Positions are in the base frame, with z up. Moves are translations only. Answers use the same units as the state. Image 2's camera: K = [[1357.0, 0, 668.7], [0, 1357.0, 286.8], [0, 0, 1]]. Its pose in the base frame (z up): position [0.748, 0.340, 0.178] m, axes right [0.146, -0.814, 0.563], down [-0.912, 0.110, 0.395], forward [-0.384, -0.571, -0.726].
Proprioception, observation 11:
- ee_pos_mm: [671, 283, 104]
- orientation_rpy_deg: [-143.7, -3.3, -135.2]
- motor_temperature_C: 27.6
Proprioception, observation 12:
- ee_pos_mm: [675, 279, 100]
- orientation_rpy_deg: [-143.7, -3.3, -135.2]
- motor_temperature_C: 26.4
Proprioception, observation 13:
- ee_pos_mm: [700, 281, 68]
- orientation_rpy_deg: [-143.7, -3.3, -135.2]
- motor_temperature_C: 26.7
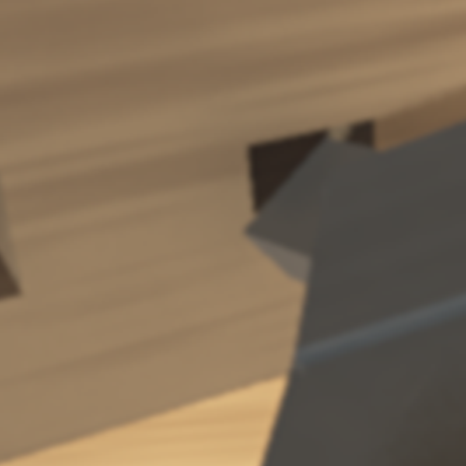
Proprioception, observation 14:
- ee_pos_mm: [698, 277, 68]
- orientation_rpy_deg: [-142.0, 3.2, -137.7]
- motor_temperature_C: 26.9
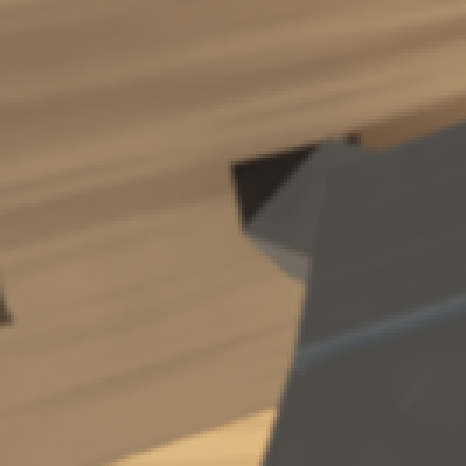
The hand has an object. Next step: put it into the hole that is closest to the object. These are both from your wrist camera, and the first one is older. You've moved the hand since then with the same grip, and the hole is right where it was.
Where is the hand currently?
[698, 277, 68]
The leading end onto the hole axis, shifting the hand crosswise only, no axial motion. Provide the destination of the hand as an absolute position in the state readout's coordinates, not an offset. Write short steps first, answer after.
Now at [698, 277, 68]
Move by [2, 0, 0]
x: 698 + 2 = 700
y: 277 + 0 = 277
z: 68 + 0 = 68
Answer: [700, 277, 68]
